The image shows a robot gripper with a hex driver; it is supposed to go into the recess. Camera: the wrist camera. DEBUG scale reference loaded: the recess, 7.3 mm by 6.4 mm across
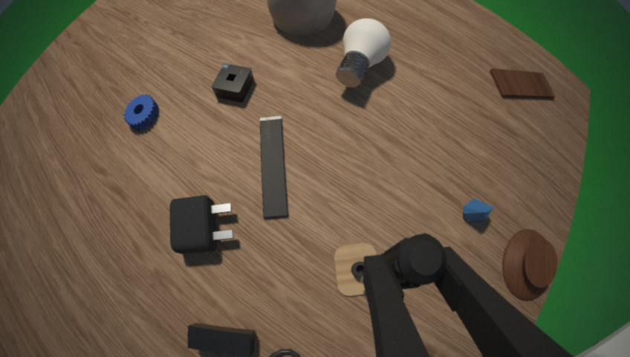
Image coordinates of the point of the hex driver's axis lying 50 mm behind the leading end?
(378,275)

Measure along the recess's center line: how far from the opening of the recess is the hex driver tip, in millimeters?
Hard to tell from nearly end-on: probably 0 to 20 mm. A look from the side would help.

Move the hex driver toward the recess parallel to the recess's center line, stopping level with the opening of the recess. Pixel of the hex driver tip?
(362,280)

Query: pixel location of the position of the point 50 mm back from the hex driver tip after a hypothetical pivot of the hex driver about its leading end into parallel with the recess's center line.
(378,280)

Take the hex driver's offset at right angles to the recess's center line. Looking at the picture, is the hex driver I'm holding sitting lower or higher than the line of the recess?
lower

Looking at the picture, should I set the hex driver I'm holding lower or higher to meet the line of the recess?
higher

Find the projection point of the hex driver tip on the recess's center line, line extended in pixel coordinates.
(362,268)

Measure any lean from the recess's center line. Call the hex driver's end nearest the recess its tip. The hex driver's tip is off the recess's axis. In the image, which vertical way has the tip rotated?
Down

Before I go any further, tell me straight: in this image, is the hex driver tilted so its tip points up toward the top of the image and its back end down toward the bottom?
No

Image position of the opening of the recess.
(360,269)

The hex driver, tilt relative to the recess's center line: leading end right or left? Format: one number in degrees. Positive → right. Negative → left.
+0.3

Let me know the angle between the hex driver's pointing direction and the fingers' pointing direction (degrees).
38.4°

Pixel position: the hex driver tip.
(364,280)

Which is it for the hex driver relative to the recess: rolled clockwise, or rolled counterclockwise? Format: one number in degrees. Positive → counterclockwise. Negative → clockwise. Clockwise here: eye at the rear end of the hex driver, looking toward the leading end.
-2.4

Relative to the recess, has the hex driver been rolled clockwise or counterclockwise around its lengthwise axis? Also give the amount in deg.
Clockwise, 2.4°

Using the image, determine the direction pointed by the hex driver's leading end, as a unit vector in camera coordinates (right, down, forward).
[0.00, 0.38, 0.92]
